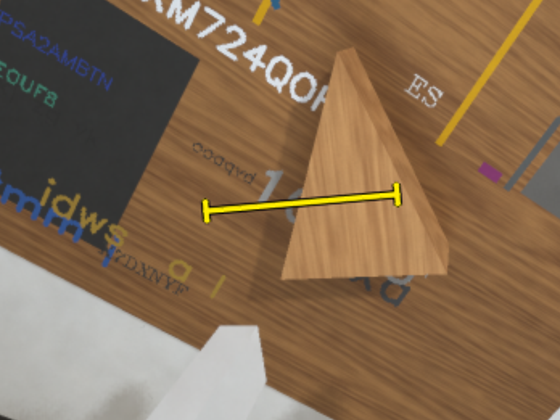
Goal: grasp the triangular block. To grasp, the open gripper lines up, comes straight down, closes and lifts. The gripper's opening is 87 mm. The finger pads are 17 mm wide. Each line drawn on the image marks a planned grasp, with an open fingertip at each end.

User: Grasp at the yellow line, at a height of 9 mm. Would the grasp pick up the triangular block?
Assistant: No.
